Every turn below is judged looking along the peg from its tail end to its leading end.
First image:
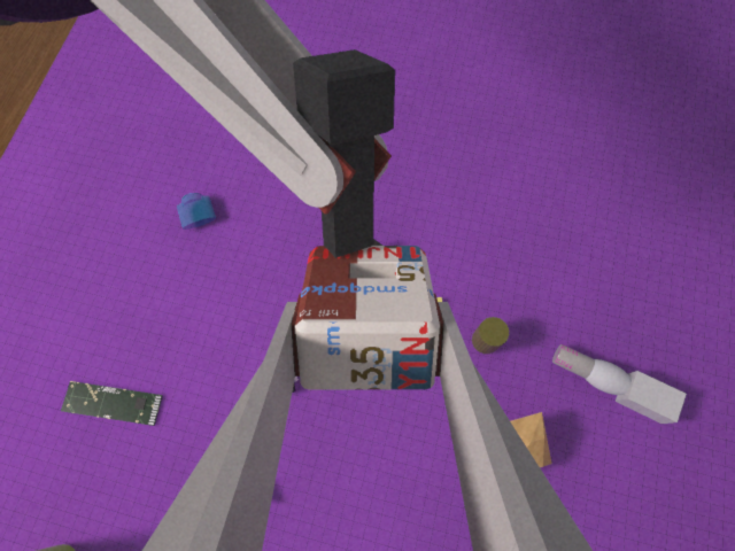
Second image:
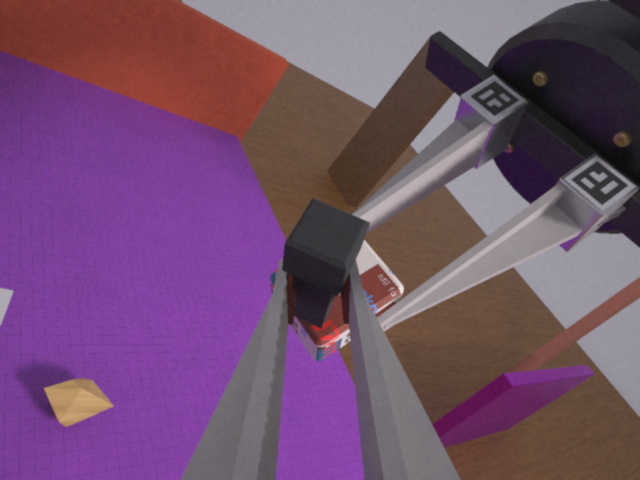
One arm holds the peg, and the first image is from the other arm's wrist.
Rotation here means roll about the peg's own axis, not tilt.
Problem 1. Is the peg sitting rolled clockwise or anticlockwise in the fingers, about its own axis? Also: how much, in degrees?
25° clockwise
